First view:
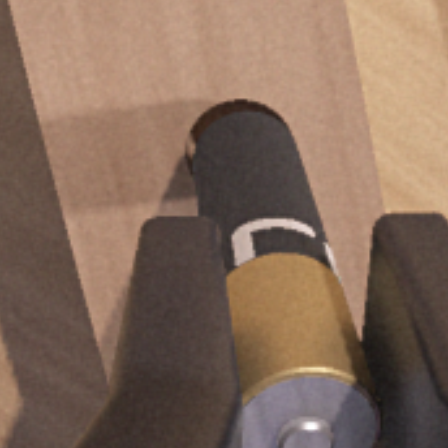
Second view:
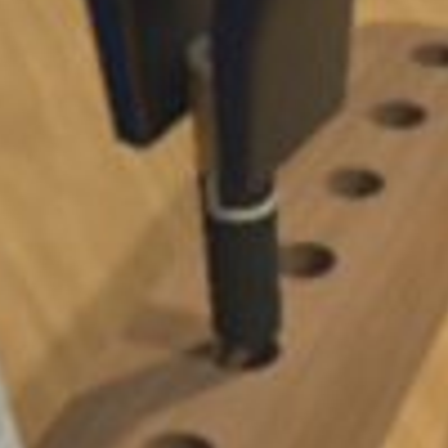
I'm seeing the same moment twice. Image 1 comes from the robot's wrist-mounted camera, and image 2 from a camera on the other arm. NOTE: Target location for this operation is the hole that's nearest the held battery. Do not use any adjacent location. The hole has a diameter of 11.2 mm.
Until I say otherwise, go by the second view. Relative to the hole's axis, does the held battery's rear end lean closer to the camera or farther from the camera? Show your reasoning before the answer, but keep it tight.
Leading end at (247, 326)
20 mm back along its center line: (239, 214)
If it were straight, that would be at (238, 202)
The difference has a component of 10.3 px closer to the camera
At about 3.72 px/mm, that's 10.3 / 3.72 = 2.8 mm
Its rear end leans asin(2.8 / 20) = 8° that way, so its leading end points farther from the camera
So: Closer

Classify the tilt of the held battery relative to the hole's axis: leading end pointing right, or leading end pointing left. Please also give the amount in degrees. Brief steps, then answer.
Leading end at (247, 326)
20 mm back along its center line: (239, 214)
If it were straight, that would be at (238, 202)
The difference has a component of 0.1 px right
At about 7.3 px/mm, that's 0.1 / 7.3 = 0.0 mm
Its rear end leans asin(0.0 / 20) = 0° that way
So: 0 deg
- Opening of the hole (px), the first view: (240, 152)
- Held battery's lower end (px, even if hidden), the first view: (245, 158)
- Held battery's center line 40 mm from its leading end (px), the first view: (296, 400)
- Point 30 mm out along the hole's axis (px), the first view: (242, 268)
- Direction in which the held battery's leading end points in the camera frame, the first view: [0.00, -0.27, 0.96]
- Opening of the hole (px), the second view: (243, 350)
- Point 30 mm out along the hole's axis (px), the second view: (229, 163)
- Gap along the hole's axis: 4.1 mm
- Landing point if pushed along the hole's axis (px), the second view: (248, 349)
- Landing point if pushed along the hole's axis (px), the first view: (245, 146)
